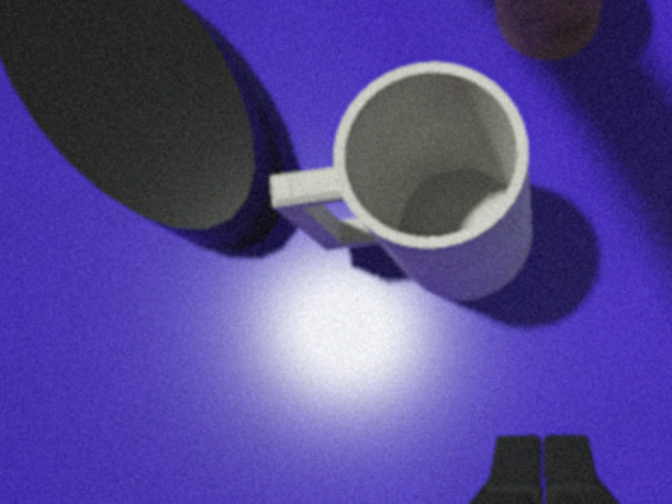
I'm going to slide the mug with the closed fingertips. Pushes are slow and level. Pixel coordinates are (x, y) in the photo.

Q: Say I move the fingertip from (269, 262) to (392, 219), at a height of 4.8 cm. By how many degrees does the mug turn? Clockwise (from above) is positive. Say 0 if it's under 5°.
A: 0
